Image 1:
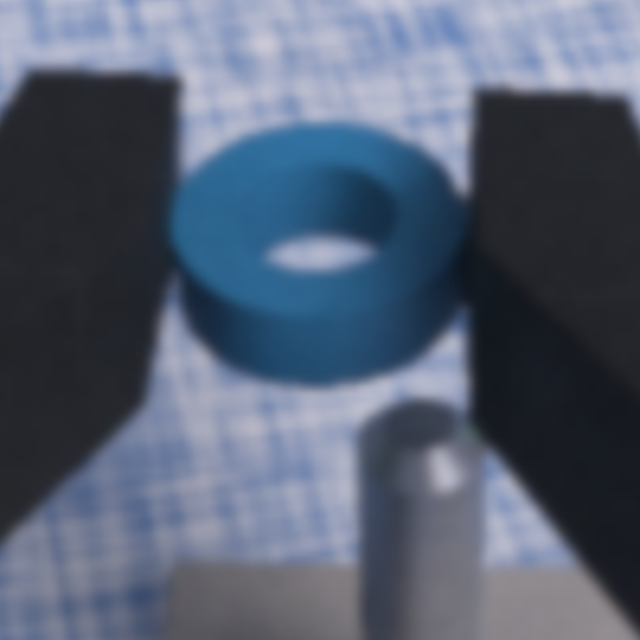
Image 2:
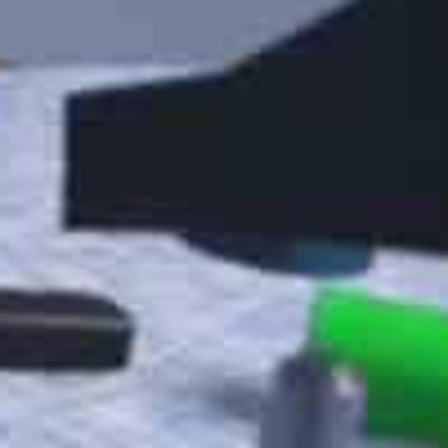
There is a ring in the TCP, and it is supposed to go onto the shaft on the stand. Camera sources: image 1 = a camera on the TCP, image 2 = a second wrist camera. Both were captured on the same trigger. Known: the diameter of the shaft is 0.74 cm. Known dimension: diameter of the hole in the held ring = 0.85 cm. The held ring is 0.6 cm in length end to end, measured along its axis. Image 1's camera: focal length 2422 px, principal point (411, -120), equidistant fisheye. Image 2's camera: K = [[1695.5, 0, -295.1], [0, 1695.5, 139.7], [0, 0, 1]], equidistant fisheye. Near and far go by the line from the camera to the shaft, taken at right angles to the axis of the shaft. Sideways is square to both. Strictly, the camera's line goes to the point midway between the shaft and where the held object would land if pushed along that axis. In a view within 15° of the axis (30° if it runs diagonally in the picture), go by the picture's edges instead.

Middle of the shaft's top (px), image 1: (420, 423)
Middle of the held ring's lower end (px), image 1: (321, 291)
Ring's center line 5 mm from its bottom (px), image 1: (318, 222)
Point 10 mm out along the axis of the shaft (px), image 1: (420, 293)
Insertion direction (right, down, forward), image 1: [0.00, 0.83, 0.56]
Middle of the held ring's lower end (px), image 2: (270, 249)
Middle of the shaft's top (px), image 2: (324, 356)
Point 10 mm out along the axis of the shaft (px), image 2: (350, 228)
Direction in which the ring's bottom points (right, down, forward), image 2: [-0.11, 0.97, 0.21]
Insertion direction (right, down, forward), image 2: [-0.11, 0.97, 0.21]
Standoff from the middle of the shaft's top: 8 mm
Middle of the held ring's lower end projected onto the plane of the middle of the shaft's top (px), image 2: (251, 349)
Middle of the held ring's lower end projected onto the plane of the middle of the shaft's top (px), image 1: (325, 390)
